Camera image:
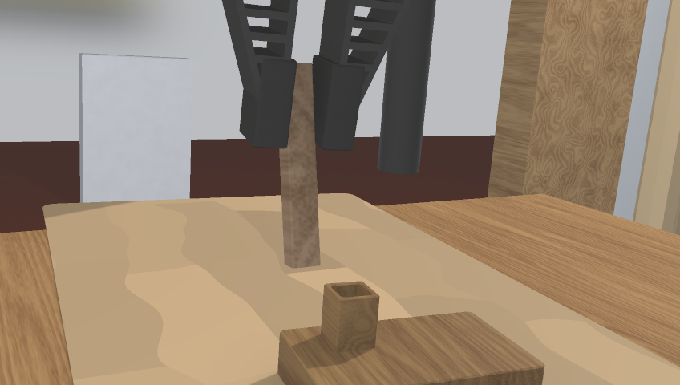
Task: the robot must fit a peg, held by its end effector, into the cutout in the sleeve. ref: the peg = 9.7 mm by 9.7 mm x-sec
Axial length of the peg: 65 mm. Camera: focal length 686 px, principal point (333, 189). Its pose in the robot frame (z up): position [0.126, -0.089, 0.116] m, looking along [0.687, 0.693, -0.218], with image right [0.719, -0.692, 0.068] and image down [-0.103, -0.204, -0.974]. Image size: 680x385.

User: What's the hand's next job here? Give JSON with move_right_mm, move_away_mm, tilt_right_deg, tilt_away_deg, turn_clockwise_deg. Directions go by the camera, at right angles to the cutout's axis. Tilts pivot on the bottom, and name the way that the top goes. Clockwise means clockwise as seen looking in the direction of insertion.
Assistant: {"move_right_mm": 16.9, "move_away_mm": 1.8, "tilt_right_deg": 6, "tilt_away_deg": -9, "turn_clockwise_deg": 0}

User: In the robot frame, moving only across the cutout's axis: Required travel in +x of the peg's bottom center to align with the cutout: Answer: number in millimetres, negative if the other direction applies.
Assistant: 13.2

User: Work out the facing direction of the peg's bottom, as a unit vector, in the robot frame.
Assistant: [-0.03, -0.18, -0.98]

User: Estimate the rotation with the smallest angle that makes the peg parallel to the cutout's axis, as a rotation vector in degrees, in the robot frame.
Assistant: [11, -2, 0]

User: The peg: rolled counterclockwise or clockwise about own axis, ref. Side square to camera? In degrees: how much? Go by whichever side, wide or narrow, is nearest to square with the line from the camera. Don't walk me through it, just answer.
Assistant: Counterclockwise, 18.8°

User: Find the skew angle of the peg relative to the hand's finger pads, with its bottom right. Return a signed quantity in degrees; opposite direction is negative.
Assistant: 4.0
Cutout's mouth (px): (351, 289)
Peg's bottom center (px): (302, 264)
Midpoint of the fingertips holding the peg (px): (295, 141)
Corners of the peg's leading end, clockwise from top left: (283, 264), (311, 261), (321, 265), (293, 268)
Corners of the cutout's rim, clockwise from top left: (330, 284), (359, 282), (373, 294), (342, 296)
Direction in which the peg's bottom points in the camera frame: [0.04, 1.00, 0.07]
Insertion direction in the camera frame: [-0.07, 0.97, 0.22]
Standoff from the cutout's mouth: 8.1 mm
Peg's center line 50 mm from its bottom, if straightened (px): (311, 113)
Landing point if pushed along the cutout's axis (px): (300, 287)
